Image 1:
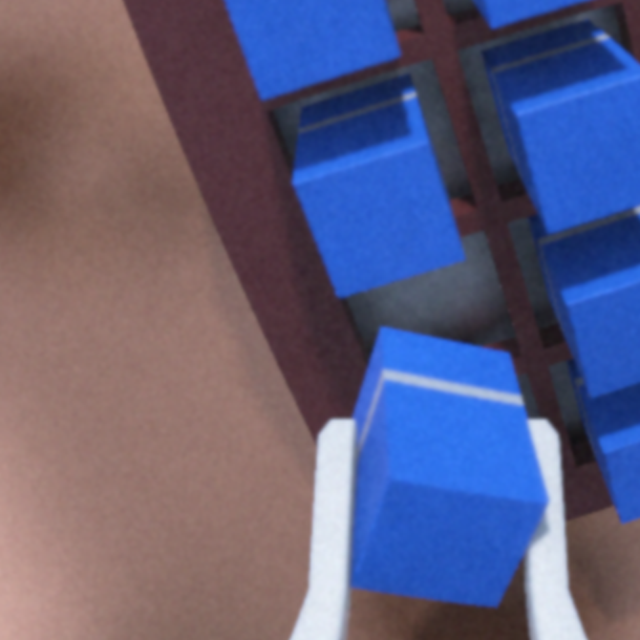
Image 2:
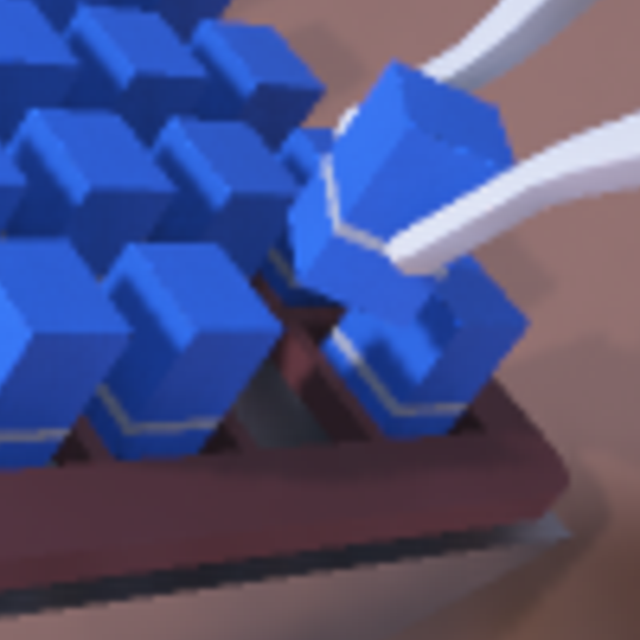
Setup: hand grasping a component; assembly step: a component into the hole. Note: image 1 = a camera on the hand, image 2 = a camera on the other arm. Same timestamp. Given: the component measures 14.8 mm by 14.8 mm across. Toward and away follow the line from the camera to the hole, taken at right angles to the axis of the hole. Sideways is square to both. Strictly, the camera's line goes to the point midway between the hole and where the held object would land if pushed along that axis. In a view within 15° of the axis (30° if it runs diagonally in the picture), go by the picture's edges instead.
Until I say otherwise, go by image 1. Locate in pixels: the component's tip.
(427, 392)
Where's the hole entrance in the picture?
(429, 318)
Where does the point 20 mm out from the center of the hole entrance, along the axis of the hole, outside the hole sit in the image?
(446, 408)
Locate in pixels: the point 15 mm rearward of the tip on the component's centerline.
(438, 477)
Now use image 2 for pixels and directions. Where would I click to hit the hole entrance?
(272, 383)
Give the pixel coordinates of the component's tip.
(344, 270)
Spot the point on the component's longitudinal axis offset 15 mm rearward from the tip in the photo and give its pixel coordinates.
(409, 179)
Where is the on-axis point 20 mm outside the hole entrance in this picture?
(354, 270)
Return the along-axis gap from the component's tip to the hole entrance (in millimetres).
21.1 mm
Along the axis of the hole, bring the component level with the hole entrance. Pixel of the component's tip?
(257, 392)
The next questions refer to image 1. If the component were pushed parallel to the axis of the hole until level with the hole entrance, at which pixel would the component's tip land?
(412, 298)
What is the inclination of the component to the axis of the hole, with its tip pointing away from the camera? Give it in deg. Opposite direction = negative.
1.3
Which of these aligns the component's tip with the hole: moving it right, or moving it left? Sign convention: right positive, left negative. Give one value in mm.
1.9
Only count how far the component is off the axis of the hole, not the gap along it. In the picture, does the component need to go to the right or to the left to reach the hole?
It needs to go to the right.
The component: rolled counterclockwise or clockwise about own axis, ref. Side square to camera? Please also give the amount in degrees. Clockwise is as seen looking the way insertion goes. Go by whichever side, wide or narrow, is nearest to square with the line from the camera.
clockwise, 22.1 deg
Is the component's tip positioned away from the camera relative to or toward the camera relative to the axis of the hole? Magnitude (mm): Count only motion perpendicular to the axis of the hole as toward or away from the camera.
toward, 3.7 mm
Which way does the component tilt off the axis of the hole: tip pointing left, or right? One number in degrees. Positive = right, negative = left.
1.0
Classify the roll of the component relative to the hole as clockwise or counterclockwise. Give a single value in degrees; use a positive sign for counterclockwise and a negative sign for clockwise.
-32.9
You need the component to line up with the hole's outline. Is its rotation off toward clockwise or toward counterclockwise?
It's off toward clockwise.
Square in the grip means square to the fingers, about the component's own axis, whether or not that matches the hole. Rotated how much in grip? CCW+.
-16.6°
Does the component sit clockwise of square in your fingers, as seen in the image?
Yes
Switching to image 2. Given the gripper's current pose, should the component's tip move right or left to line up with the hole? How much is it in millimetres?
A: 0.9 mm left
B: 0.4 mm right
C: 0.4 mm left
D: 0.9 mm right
D
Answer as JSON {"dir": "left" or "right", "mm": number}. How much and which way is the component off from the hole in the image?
{"dir": "left", "mm": 0.9}
